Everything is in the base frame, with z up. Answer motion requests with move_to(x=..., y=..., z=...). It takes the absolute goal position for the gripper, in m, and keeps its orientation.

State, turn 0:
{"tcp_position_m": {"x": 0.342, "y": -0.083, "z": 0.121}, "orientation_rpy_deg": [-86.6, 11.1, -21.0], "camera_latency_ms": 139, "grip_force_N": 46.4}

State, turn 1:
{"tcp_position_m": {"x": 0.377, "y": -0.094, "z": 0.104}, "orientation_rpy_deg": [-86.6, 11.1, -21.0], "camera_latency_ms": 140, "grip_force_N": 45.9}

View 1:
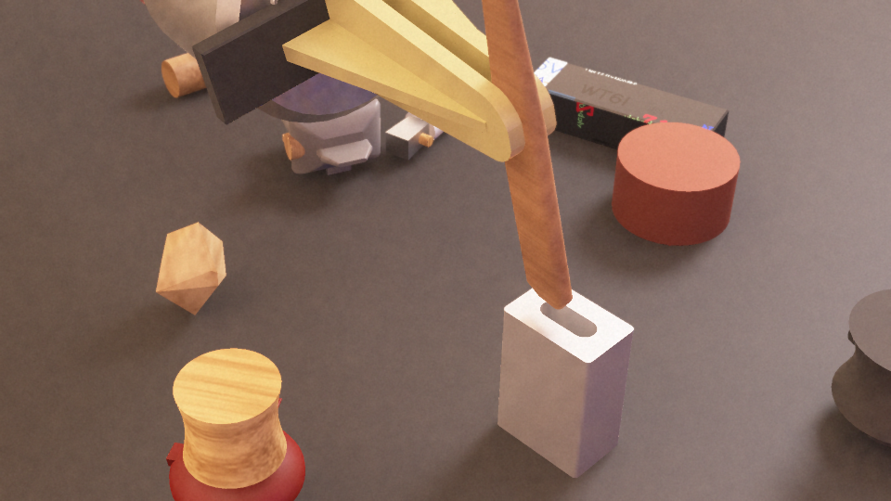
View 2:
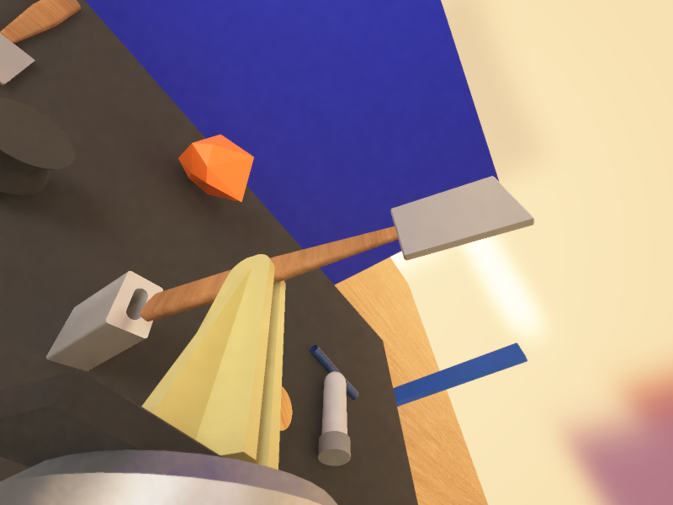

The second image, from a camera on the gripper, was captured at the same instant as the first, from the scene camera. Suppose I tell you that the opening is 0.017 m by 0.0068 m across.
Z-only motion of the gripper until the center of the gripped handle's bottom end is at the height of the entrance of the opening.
move_to(x=0.377, y=-0.094, z=0.099)
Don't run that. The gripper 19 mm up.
move_to(x=0.377, y=-0.094, z=0.123)
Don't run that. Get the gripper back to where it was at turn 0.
move_to(x=0.342, y=-0.083, z=0.121)
